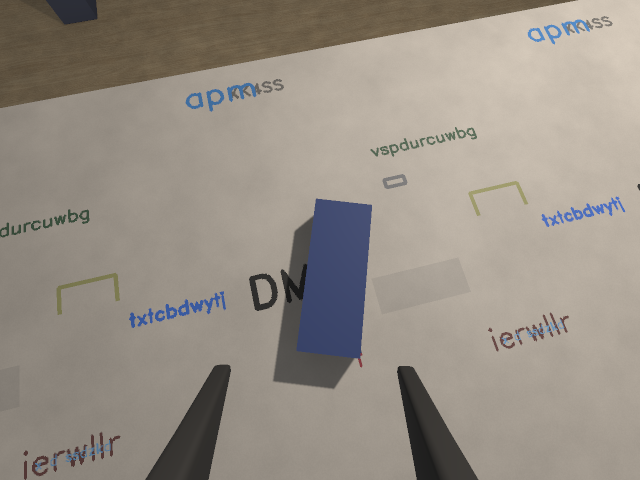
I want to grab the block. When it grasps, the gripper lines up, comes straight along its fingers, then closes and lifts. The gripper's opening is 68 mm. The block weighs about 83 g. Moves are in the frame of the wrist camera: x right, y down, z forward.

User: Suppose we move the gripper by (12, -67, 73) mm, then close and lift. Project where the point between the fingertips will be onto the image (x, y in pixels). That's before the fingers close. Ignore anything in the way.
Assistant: (335, 217)

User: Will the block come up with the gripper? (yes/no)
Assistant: no

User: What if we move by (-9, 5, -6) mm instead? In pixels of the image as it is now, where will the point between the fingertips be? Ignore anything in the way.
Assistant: (291, 387)

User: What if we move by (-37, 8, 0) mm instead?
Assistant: (224, 388)

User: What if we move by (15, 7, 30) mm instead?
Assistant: (346, 362)

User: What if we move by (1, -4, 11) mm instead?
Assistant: (317, 350)

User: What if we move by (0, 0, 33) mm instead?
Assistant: (315, 345)

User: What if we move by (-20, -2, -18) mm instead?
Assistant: (258, 382)

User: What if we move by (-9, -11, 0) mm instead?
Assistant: (291, 340)
